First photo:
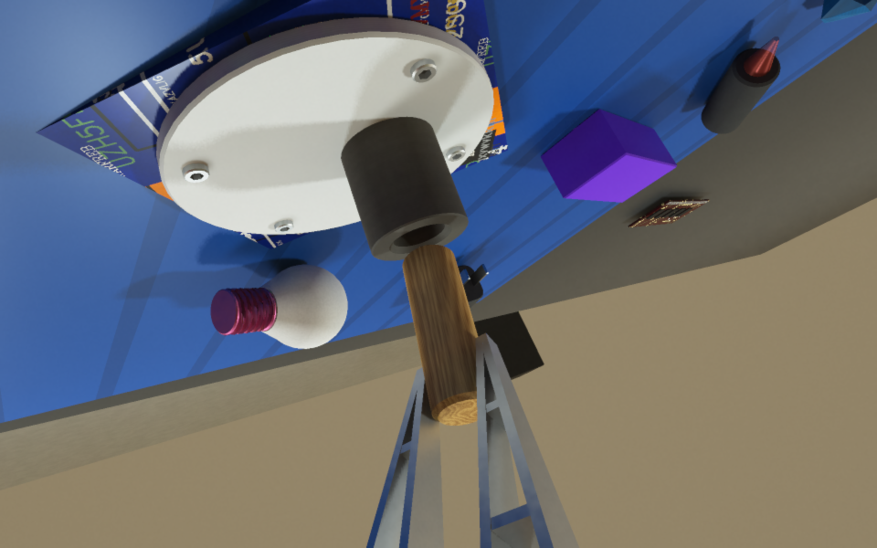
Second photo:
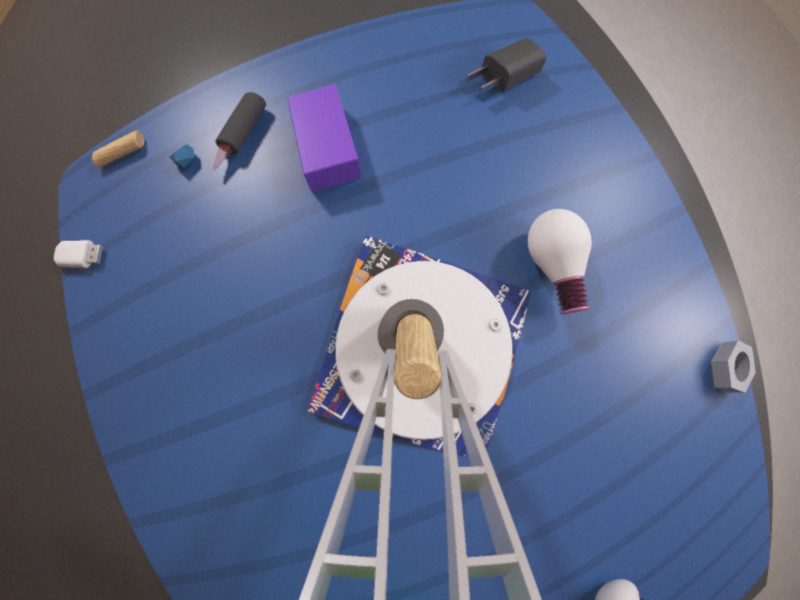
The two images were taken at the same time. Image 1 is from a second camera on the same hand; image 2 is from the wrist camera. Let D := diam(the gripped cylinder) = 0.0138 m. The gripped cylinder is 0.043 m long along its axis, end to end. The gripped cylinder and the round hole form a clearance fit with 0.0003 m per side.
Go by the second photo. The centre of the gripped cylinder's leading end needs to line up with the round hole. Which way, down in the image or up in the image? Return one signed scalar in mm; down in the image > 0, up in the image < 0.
0

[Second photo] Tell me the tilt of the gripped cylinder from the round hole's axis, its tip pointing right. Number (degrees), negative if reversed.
6

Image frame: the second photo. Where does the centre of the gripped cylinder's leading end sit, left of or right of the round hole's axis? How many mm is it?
0 mm

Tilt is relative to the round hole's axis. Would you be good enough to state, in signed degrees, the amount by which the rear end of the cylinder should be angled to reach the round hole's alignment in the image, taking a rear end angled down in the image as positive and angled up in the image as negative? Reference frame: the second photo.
-24°

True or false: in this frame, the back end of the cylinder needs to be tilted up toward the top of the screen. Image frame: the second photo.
True
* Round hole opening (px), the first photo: (420, 239)
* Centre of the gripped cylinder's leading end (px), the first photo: (428, 260)
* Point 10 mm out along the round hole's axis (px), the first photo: (433, 273)
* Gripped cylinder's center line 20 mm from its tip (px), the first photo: (443, 322)
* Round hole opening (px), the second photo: (412, 330)
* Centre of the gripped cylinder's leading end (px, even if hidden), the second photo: (414, 330)
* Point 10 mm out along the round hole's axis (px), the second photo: (415, 329)
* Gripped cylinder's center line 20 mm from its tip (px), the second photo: (415, 349)
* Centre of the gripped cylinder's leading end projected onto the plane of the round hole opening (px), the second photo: (412, 331)
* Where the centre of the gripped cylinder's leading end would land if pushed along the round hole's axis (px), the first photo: (420, 239)

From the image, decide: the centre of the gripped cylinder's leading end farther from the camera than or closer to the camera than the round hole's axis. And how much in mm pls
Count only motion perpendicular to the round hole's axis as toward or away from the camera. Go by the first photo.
0 mm
